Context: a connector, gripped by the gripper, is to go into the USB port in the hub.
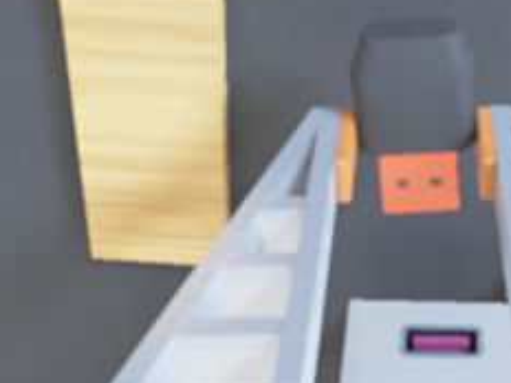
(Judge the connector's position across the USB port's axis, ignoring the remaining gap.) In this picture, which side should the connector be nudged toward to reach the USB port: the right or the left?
It should be nudged toward the right.
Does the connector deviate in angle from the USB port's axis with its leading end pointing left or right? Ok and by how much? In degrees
right, 4°
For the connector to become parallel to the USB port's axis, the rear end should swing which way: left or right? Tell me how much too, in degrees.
right, 4°
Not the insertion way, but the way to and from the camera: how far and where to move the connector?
3 mm closer to the camera
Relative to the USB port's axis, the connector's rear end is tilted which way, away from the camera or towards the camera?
away
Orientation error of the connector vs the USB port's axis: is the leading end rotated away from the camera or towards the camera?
towards
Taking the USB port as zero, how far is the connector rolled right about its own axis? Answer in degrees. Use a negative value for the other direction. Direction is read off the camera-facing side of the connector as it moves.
2
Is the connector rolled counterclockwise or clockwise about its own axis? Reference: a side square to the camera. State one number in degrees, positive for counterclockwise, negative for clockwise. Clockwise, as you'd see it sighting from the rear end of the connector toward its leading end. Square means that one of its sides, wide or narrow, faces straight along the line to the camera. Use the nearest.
-3
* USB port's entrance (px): [441, 341]
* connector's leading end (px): [421, 203]
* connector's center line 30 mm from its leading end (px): [410, 39]
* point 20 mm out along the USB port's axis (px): [445, 260]
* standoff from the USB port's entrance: 30 mm
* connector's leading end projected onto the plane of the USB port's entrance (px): [418, 327]
